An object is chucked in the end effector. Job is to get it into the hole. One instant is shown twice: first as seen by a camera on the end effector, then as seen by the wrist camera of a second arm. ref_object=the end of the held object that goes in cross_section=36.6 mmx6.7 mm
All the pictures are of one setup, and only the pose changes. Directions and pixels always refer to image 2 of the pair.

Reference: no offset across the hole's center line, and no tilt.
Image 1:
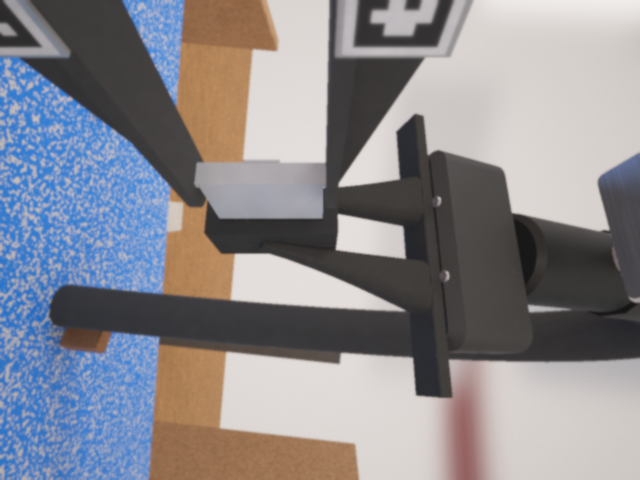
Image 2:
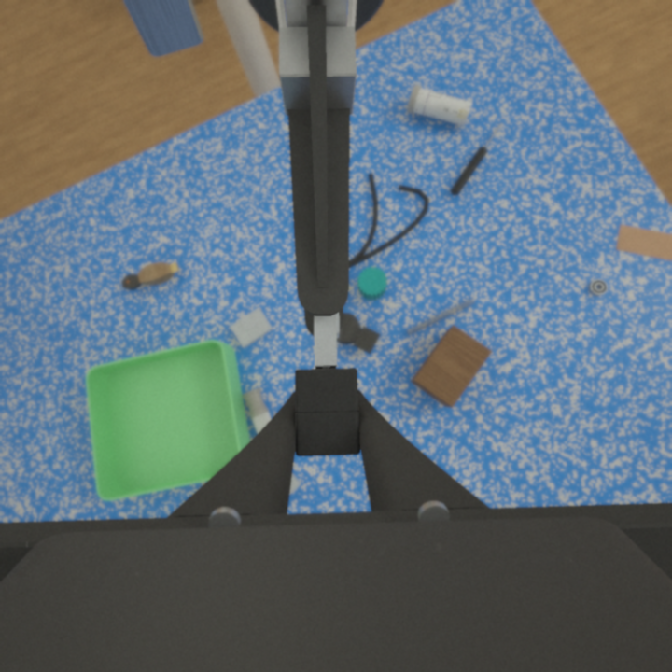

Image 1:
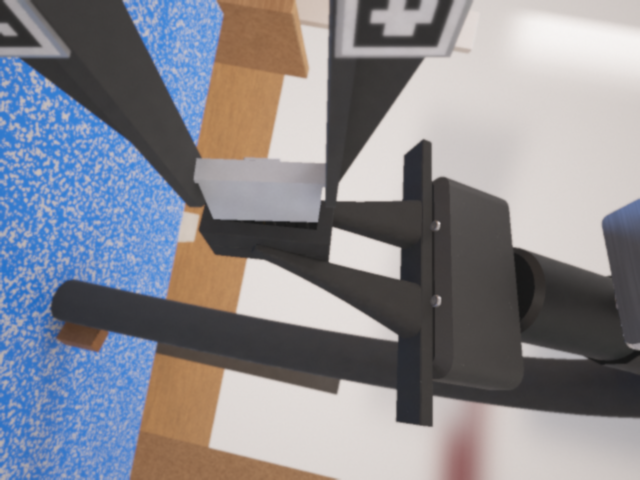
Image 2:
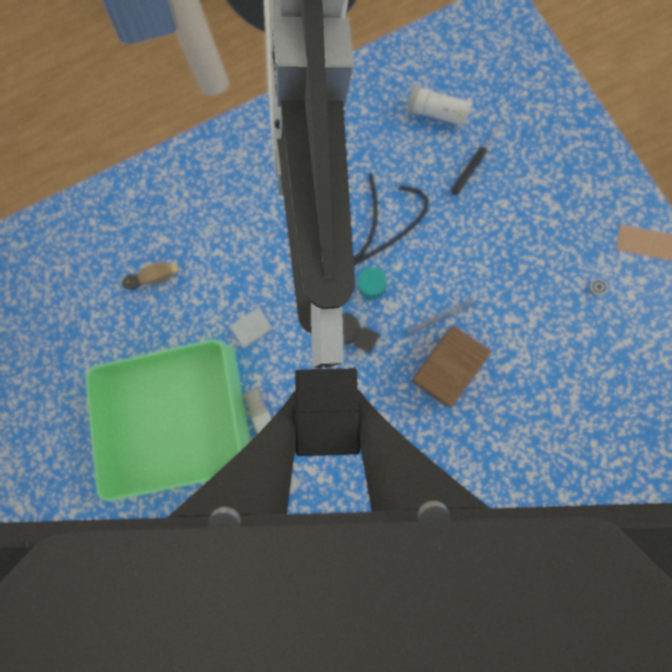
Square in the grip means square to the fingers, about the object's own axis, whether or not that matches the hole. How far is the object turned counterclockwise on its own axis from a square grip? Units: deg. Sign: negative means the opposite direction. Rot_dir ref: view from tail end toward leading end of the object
0.0

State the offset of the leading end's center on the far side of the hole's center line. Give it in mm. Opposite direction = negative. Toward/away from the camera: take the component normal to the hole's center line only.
-0.1

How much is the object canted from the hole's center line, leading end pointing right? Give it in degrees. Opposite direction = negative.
0.0

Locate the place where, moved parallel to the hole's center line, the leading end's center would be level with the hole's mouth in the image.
(326, 374)

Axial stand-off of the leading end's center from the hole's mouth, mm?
3.0 mm

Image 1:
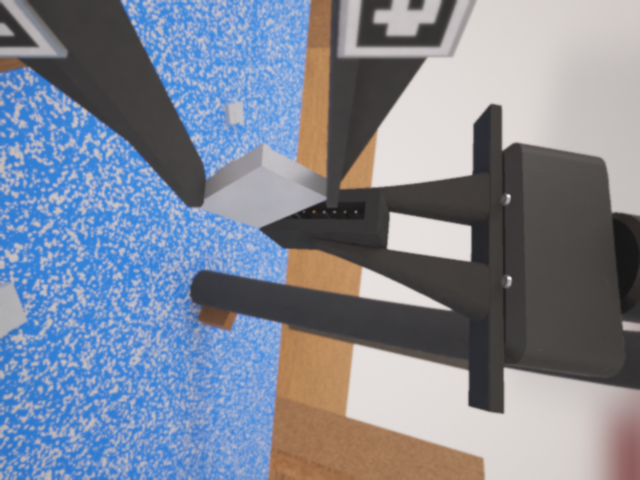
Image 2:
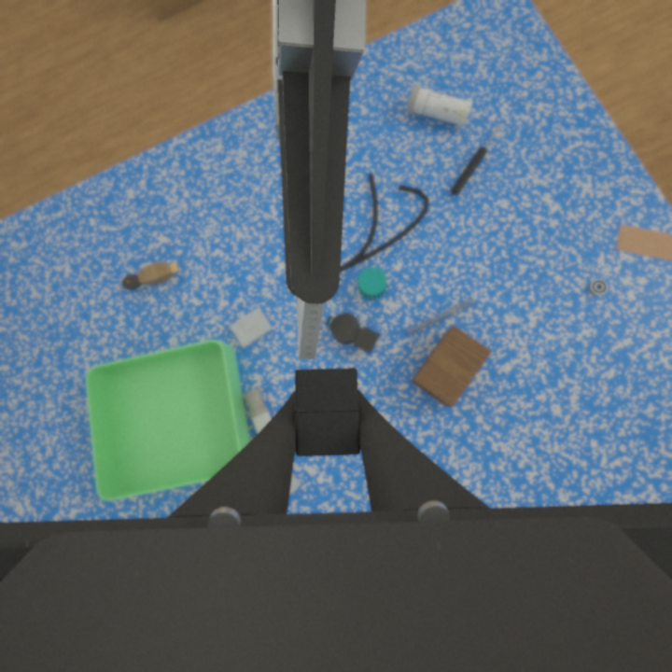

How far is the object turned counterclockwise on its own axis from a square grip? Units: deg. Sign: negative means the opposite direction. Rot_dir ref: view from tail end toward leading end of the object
-0.7

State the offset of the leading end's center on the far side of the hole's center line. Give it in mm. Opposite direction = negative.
3.9

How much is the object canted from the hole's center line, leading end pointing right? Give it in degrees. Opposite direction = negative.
2.2

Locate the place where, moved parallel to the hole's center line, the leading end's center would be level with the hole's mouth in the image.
(311, 376)

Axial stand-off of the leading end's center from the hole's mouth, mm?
16.0 mm
